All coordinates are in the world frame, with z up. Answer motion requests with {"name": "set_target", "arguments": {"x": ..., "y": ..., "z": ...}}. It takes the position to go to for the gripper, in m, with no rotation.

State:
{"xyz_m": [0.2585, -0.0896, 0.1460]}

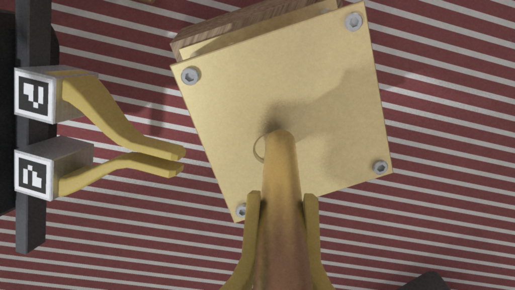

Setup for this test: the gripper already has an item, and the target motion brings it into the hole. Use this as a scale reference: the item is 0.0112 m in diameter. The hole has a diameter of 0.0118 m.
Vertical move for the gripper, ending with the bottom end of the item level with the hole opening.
{"name": "set_target", "arguments": {"x": 0.2585, "y": -0.0896, "z": 0.1403}}
